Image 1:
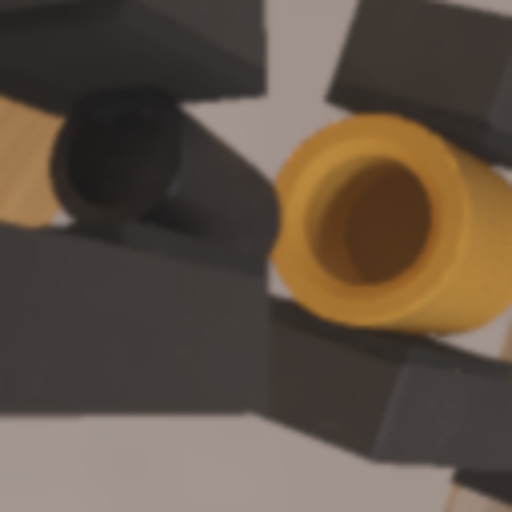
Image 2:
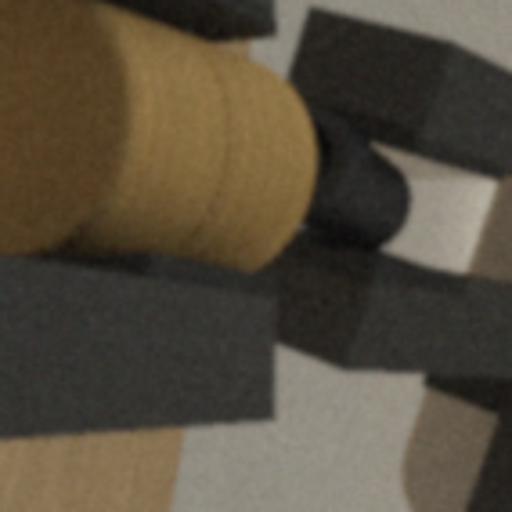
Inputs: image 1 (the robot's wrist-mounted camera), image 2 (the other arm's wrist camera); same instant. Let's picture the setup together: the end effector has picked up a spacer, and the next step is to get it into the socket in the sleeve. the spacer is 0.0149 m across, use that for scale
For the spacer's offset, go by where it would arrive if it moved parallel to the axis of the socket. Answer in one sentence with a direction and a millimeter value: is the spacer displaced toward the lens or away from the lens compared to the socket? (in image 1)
It is displaced 5 mm away from the lens.

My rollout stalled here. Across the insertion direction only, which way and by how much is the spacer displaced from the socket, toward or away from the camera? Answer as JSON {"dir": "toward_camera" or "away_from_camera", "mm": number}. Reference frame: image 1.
{"dir": "away_from_camera", "mm": 5}

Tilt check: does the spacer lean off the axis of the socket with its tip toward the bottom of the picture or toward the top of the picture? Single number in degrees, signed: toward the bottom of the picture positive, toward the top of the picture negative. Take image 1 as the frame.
9

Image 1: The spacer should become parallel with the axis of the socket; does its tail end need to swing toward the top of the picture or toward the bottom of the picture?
Down
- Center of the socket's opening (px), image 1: (362, 218)
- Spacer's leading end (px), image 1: (217, 224)
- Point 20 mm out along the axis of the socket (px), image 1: (306, 199)
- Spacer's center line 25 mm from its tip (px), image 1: (116, 155)
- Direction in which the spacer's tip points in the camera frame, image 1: [0.44, 0.15, 0.88]
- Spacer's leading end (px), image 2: (297, 158)
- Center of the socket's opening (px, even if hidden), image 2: (215, 169)
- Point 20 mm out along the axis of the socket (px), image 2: (294, 188)
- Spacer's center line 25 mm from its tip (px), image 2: (365, 205)
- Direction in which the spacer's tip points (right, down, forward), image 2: [-0.49, -0.15, -0.86]
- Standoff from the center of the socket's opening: 30 mm
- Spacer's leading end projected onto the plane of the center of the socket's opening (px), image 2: (179, 125)
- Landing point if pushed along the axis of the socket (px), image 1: (312, 250)

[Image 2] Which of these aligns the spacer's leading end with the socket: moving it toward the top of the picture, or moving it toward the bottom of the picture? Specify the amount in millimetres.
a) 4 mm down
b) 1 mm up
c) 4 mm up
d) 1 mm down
a
